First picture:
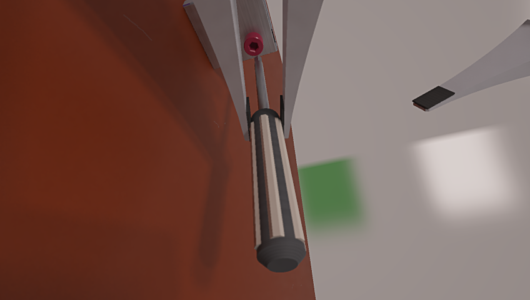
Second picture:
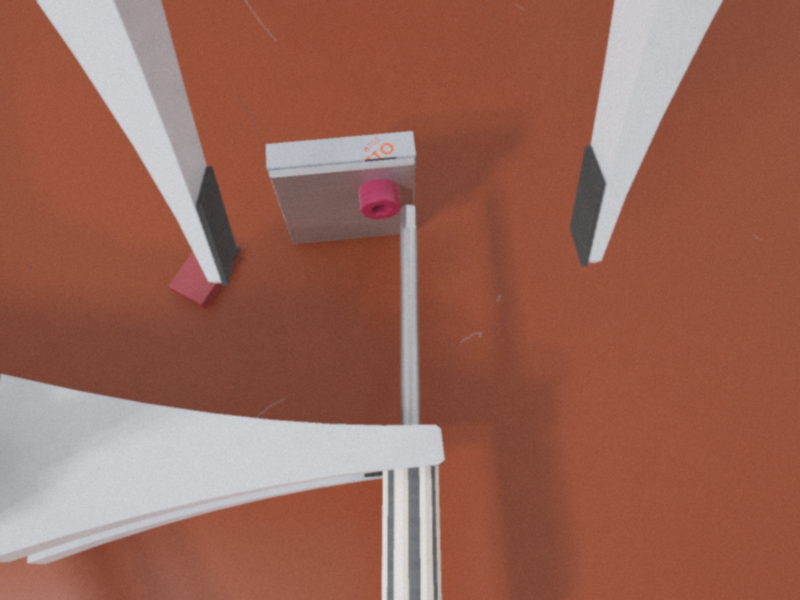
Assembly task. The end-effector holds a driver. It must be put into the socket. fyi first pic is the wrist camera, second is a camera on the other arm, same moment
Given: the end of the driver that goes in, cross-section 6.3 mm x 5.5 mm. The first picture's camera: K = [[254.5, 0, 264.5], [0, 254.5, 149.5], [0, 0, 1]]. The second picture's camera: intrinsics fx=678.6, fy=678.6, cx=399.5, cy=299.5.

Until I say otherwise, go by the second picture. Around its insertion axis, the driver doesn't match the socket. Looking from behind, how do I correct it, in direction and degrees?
Counter-clockwise by 13.8°
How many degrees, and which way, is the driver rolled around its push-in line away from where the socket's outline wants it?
13.8° clockwise.
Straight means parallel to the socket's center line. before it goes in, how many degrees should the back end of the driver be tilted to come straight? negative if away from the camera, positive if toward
-4.0°
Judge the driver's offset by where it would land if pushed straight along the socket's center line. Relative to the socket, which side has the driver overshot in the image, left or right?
Right
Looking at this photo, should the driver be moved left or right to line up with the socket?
It should be moved left.
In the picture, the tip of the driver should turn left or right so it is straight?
left
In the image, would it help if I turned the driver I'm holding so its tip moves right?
No
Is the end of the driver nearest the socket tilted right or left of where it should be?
right
